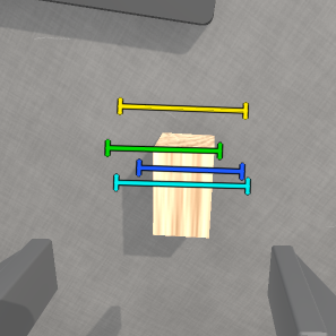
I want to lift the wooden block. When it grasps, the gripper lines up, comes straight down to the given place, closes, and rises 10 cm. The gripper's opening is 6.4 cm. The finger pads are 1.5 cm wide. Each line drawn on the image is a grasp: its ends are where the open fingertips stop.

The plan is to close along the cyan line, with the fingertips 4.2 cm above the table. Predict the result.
The fingers miss it, and close on air.
